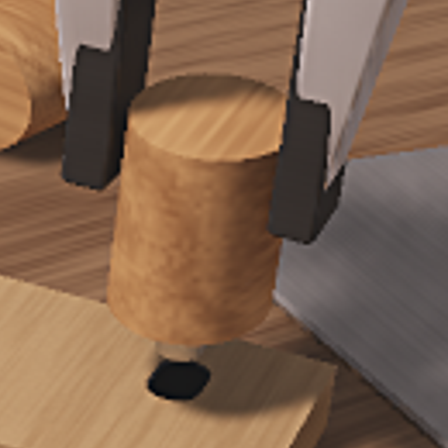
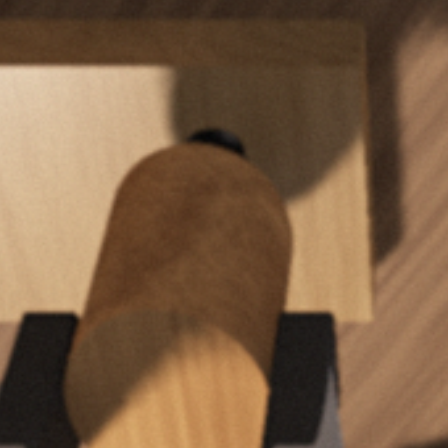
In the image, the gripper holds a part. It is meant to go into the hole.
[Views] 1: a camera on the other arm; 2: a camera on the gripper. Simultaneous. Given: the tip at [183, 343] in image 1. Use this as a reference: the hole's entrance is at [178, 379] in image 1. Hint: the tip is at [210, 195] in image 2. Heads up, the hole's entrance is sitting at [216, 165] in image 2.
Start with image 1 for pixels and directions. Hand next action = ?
It's lined up and straight, so push it straight in.
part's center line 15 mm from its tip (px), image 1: [200, 226]
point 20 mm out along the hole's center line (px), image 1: [200, 225]
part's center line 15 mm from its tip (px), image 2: [190, 297]
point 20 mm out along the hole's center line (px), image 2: [189, 298]
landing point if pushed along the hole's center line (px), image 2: [216, 165]
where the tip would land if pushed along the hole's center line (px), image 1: [178, 379]
